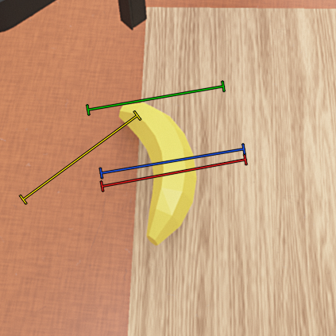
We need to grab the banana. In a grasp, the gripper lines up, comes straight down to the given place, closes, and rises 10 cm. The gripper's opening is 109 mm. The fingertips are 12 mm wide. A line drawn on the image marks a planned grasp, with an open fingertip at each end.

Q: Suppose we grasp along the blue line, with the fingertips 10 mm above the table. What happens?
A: It's held firmly, and lifts cleanly.
